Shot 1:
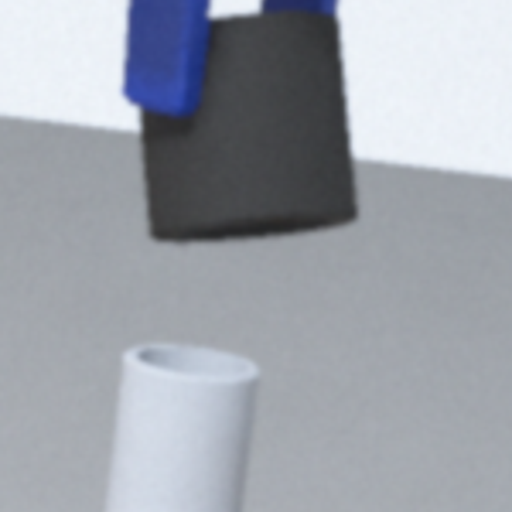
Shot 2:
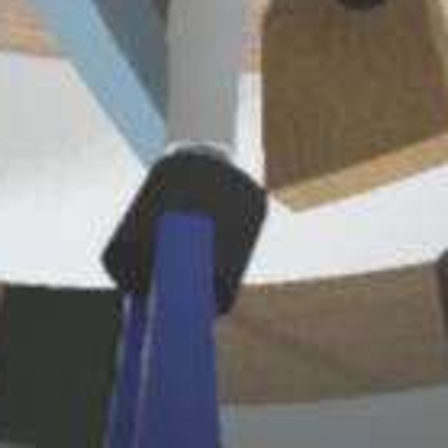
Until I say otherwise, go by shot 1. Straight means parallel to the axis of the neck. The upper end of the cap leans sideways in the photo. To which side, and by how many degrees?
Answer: Left, 12°
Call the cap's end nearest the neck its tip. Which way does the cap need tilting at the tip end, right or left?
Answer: Left
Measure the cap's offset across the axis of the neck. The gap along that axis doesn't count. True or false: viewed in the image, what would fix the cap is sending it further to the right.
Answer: False
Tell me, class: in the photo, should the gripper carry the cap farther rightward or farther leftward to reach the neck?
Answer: It should carry it farther leftward.
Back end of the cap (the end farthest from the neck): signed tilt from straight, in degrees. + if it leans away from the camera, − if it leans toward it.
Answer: 16°
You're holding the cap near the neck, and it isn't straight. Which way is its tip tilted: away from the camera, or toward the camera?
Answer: toward
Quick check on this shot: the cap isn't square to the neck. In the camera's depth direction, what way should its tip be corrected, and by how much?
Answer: Away from the camera, 16°
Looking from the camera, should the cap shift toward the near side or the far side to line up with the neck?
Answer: Near side
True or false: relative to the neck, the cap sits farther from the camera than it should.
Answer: True
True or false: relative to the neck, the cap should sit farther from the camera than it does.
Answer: False
